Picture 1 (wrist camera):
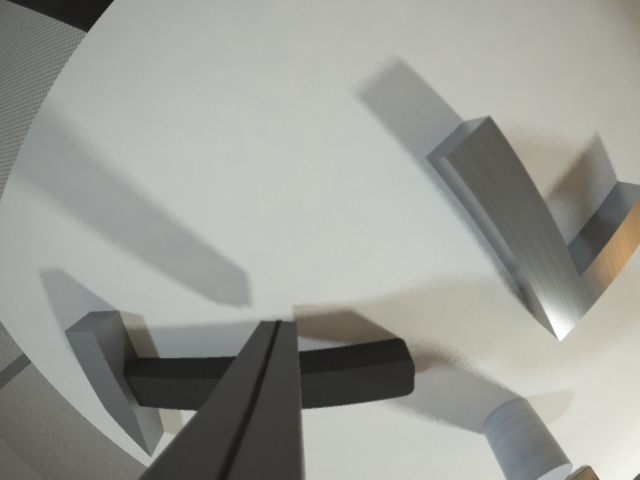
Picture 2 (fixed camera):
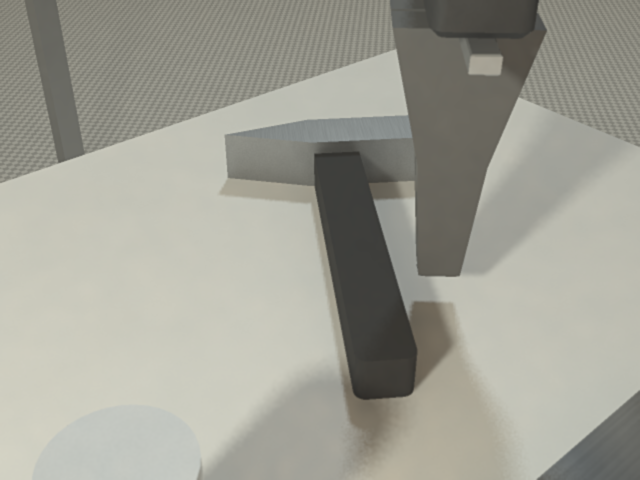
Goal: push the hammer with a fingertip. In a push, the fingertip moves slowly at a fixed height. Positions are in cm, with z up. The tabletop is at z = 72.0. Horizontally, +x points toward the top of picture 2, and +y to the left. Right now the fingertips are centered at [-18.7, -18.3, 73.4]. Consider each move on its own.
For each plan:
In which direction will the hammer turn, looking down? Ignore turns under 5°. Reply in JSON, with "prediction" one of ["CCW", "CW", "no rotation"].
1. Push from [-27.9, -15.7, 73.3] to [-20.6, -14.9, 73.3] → {"prediction": "no rotation"}
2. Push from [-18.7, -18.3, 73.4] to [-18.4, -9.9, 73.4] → {"prediction": "CW"}
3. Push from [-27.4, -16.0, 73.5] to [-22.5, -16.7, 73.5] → {"prediction": "no rotation"}
